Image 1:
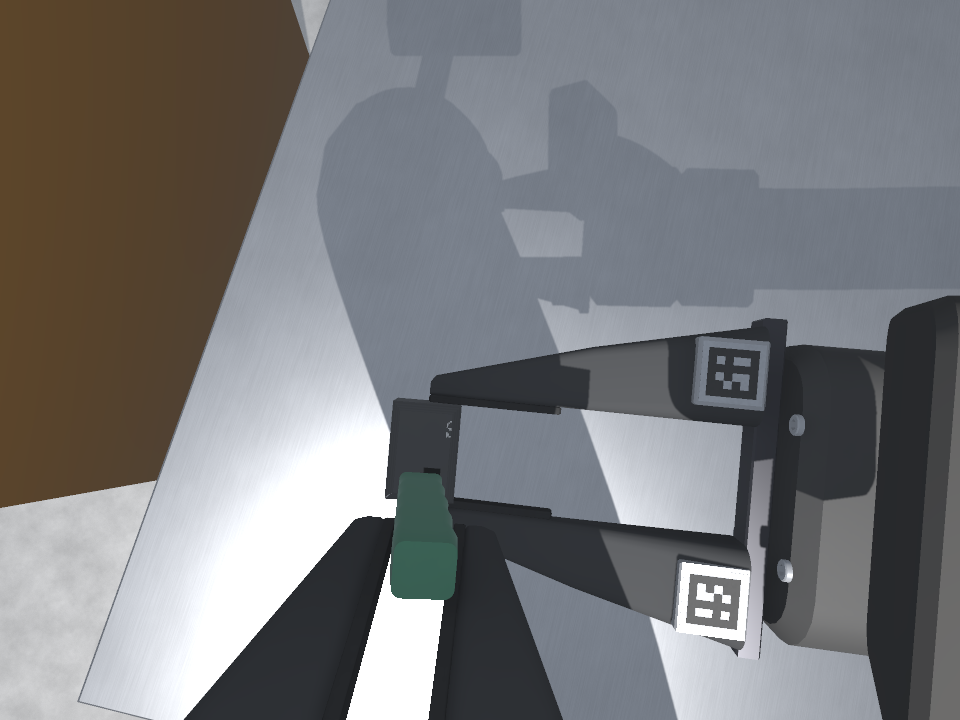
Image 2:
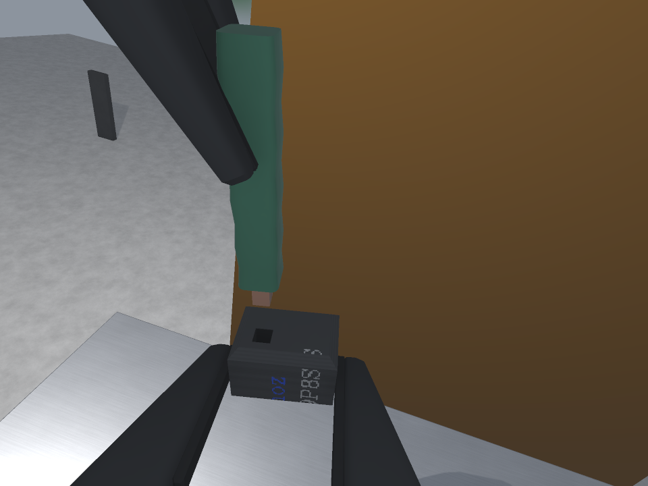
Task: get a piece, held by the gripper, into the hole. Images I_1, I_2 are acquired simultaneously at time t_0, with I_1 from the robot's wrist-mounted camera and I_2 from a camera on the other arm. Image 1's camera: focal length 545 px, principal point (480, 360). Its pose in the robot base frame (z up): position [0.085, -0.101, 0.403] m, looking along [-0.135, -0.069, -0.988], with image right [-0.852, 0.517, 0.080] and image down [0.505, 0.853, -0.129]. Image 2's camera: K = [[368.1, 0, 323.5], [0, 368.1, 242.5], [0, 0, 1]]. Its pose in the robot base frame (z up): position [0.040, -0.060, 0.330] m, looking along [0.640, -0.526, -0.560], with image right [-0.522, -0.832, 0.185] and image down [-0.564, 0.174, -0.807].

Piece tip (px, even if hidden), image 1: (419, 484)
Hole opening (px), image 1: (431, 476)
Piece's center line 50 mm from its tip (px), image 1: (423, 556)
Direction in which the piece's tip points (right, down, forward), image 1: [-0.12, 0.01, 0.99]
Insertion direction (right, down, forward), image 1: [-0.05, 0.02, 1.00]
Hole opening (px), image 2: (262, 335)
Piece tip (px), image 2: (262, 299)
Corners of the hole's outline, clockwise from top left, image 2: (256, 328), (273, 329), (269, 343), (252, 341)
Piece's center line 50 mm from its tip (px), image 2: (252, 72)
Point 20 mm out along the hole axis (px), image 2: (260, 270)
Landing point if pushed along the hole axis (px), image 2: (263, 327)
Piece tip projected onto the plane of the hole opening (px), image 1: (421, 477)

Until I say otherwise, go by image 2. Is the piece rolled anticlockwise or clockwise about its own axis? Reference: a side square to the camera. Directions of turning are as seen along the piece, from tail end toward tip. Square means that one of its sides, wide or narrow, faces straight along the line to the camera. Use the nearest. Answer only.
Clockwise

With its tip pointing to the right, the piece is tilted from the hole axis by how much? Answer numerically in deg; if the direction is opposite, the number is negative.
1

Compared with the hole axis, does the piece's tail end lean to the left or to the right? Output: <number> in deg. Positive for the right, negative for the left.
-1

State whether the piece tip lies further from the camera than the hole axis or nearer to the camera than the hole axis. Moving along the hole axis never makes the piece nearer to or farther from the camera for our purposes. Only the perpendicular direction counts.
Further

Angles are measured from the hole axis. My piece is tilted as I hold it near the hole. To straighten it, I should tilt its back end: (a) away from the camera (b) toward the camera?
a

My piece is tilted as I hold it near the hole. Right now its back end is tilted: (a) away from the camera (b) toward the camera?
b

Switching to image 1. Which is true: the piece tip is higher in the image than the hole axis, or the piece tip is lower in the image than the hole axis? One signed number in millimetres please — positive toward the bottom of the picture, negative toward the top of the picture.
0.1

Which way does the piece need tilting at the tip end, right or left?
Right

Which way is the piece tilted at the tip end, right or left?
Left
